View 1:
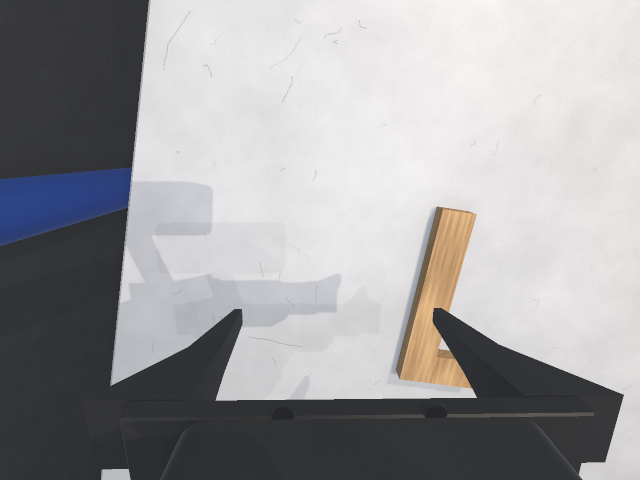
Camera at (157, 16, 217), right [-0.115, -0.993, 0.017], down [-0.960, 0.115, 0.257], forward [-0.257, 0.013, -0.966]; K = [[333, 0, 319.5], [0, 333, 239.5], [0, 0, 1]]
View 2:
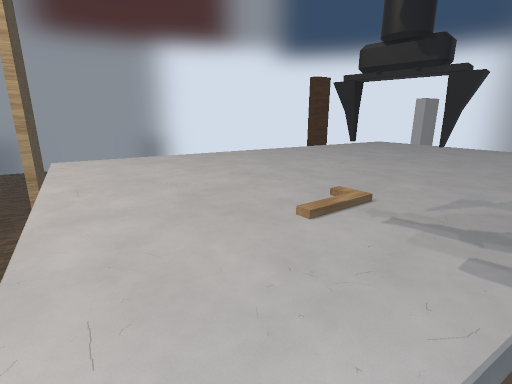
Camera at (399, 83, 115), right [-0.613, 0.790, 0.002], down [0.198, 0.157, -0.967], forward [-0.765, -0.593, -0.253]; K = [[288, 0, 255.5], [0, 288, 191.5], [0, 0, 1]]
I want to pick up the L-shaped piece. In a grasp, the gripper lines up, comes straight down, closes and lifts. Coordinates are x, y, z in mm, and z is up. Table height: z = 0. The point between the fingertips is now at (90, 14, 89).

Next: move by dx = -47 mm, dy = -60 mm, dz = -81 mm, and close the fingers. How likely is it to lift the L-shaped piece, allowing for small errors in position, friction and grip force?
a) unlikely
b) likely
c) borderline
b

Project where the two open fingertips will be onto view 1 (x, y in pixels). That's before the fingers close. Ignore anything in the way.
(364, 311) and (480, 311)
